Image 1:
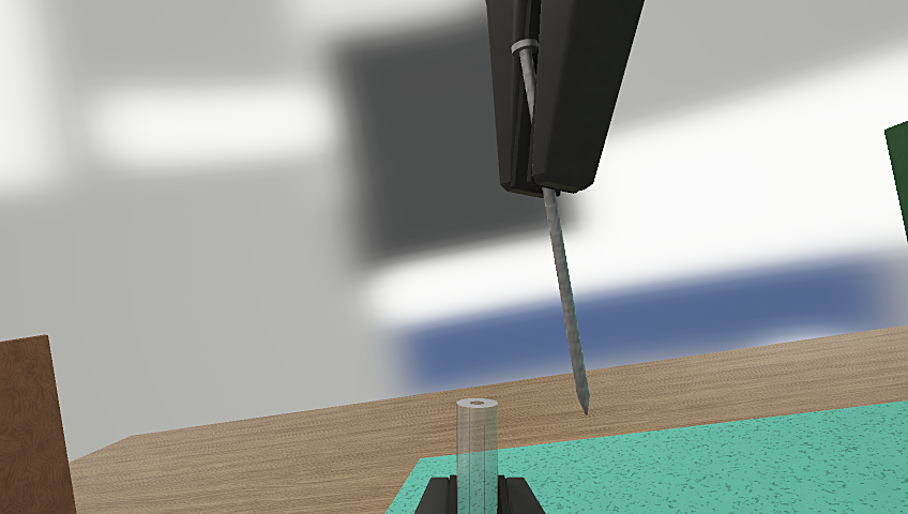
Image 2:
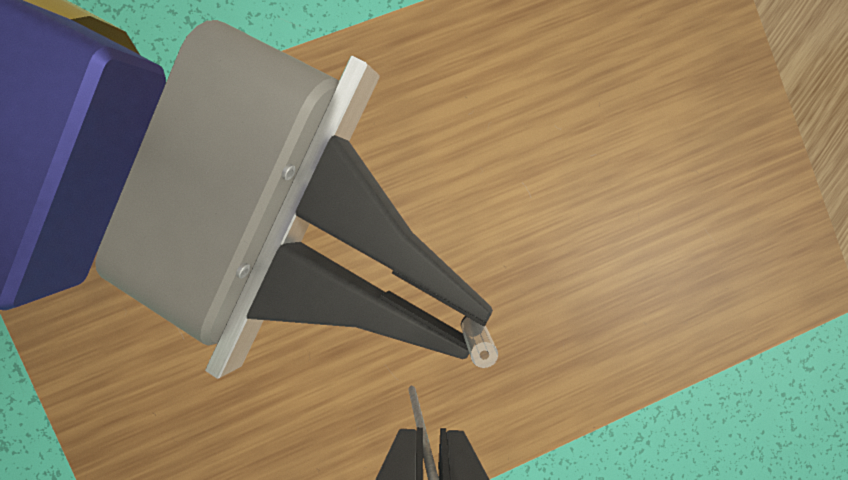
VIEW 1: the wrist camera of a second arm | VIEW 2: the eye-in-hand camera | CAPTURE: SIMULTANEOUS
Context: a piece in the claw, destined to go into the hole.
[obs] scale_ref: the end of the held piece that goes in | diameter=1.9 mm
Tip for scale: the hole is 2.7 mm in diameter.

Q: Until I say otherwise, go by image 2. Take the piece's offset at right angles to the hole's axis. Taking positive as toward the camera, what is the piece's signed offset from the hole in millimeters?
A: -4 mm
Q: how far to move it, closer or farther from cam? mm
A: closer, 4 mm
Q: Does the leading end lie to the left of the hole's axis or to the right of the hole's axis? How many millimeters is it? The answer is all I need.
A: Left, 21 mm
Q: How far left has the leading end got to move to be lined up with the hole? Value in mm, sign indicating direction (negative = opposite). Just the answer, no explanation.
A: -21
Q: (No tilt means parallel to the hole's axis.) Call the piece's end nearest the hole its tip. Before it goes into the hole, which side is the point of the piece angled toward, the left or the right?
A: It's angled toward the left.
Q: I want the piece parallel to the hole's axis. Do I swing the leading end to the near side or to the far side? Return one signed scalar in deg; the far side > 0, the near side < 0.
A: -7
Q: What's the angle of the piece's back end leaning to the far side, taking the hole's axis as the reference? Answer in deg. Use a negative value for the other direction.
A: -7
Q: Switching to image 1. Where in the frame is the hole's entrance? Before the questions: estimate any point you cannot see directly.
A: (477, 402)
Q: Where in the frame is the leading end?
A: (586, 415)
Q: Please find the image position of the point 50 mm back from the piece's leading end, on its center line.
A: (532, 92)
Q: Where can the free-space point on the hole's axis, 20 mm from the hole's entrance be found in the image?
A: (476, 290)
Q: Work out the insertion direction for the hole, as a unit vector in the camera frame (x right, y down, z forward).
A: [0.00, 1.00, -0.05]
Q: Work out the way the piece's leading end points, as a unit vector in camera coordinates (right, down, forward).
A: [0.16, 0.99, -0.04]
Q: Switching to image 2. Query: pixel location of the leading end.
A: (411, 385)
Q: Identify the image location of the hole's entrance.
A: (484, 355)
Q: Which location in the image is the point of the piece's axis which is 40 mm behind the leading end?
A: (428, 460)
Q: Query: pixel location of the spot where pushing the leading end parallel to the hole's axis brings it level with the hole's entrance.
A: (410, 383)
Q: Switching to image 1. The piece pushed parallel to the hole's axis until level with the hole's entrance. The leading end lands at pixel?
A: (586, 424)
